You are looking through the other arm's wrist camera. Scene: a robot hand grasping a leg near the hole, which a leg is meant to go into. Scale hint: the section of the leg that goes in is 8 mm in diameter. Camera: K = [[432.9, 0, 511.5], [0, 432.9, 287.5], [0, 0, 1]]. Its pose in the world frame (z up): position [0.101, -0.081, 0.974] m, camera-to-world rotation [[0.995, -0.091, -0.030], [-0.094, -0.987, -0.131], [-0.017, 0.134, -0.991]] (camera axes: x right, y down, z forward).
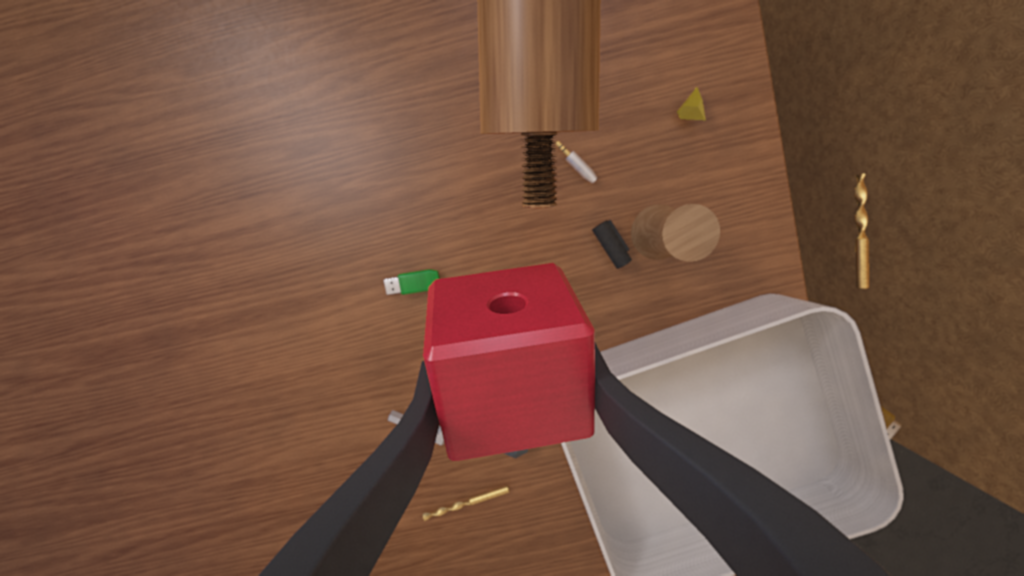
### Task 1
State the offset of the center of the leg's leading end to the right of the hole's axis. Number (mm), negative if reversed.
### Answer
9
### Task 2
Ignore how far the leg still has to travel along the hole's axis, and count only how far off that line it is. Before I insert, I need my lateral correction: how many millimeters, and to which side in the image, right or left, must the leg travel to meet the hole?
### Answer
9 mm, left
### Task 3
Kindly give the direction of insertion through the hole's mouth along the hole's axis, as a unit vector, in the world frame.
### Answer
[0.00, -0.93, -0.36]
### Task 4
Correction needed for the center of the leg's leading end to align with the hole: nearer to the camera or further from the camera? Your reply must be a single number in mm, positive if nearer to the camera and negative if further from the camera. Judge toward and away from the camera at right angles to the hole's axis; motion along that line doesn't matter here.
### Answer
7
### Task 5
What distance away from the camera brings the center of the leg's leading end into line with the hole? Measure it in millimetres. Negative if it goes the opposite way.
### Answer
-7
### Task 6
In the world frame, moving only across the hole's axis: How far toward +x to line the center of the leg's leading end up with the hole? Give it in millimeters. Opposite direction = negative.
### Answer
-9
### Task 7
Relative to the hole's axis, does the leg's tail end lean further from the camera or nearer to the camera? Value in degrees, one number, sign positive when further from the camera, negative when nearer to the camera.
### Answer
10
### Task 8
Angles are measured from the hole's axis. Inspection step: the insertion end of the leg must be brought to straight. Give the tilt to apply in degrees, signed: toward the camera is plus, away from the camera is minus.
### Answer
-10°
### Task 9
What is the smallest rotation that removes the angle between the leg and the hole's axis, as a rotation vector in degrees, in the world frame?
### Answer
[10, -1, 4]
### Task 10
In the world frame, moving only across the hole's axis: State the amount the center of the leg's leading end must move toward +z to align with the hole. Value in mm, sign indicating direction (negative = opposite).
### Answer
7
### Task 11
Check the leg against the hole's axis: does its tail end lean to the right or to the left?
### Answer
right
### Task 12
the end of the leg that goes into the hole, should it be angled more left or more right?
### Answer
right
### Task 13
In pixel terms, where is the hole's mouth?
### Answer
(507, 302)
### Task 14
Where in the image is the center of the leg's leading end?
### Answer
(539, 205)
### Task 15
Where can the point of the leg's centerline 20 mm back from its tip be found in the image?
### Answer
(539, 107)
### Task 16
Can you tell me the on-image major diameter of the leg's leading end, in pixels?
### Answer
35
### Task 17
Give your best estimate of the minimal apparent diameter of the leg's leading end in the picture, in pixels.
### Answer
5
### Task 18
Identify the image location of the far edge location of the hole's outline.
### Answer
(507, 293)
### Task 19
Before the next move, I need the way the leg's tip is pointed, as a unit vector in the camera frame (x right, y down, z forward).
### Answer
[0.03, 0.95, 0.33]
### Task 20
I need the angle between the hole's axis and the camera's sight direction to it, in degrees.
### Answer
60
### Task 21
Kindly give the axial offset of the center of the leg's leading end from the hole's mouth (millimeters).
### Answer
20
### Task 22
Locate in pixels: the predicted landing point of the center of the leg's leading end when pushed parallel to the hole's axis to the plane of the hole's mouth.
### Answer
(544, 284)
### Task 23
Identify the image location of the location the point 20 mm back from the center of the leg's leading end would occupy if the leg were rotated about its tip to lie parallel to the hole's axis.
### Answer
(533, 108)
